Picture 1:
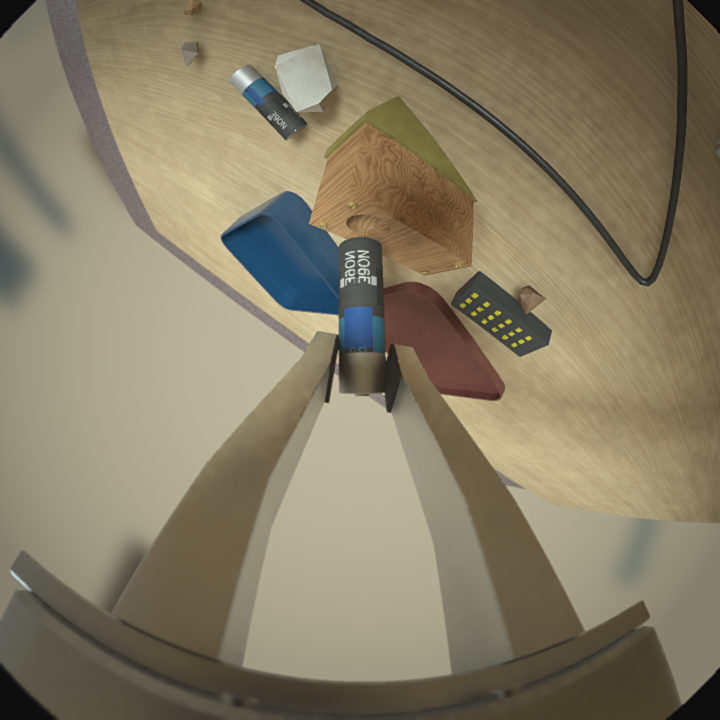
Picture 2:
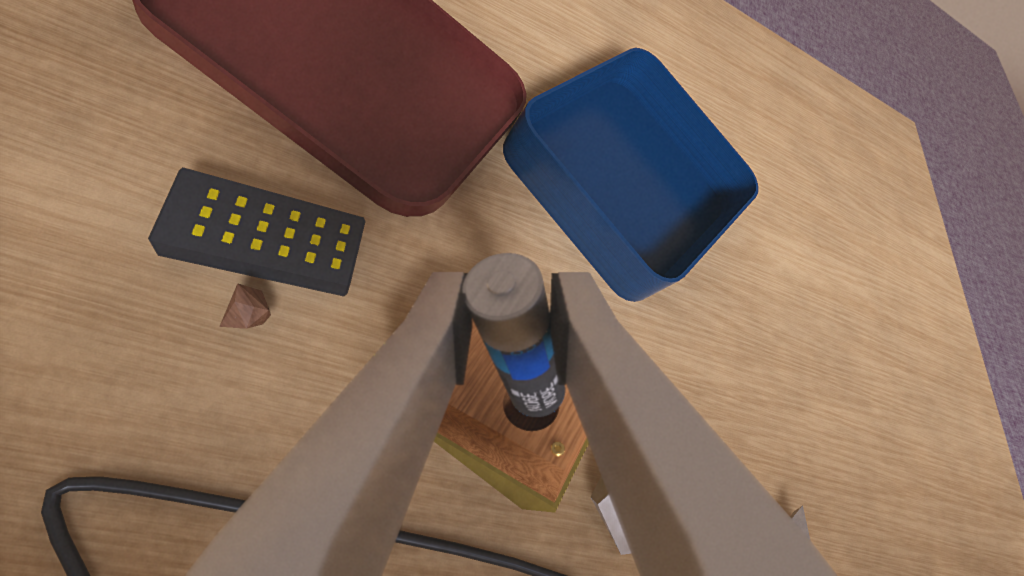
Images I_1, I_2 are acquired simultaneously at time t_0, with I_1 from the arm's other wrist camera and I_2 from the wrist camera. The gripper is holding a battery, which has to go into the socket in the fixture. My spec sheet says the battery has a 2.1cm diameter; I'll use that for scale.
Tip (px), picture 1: (360, 246)
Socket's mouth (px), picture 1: (368, 226)
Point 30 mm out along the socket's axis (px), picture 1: (358, 281)
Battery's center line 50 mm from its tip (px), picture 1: (361, 348)
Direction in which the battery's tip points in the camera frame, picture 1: [-0.02, -0.99, 0.12]
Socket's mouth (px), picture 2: (531, 403)
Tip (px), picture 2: (537, 390)
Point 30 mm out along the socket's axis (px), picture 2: (534, 367)
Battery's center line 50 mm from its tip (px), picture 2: (515, 323)
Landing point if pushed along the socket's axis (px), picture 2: (536, 403)
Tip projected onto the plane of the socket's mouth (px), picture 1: (364, 225)
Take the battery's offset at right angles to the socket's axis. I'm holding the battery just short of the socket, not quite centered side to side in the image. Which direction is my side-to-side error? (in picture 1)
Leftward.
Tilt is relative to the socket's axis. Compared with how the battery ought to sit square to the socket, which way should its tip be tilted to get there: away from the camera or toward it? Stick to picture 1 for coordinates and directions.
Toward it
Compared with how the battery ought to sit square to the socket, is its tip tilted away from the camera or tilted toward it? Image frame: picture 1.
Away from the camera
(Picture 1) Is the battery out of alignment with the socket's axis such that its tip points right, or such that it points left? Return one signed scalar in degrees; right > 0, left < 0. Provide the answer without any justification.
-10
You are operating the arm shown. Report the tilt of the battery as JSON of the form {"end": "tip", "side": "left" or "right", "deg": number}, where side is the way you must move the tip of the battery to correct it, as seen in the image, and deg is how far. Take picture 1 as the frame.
{"end": "tip", "side": "right", "deg": 10}
